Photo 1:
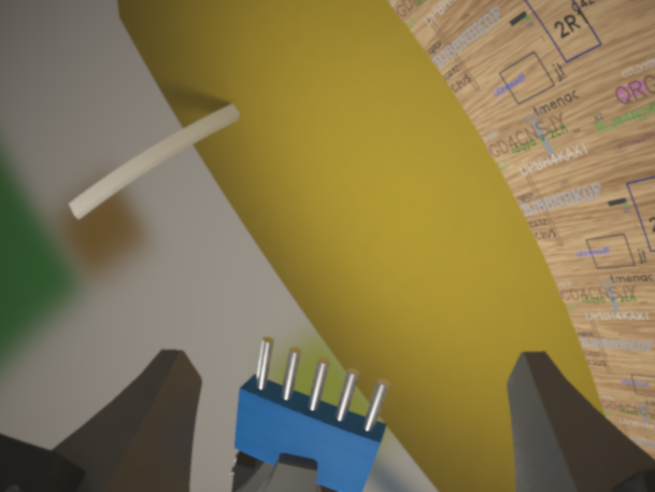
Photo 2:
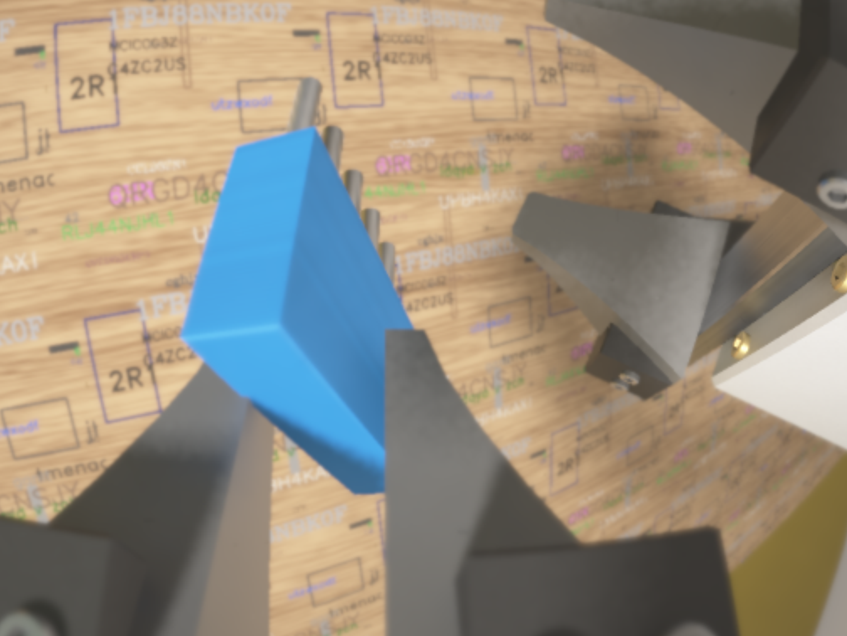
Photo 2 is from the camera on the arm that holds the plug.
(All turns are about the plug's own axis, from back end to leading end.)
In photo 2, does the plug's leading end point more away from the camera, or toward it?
Away
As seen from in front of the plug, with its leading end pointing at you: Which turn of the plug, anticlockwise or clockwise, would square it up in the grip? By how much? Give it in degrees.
Anticlockwise, 17°
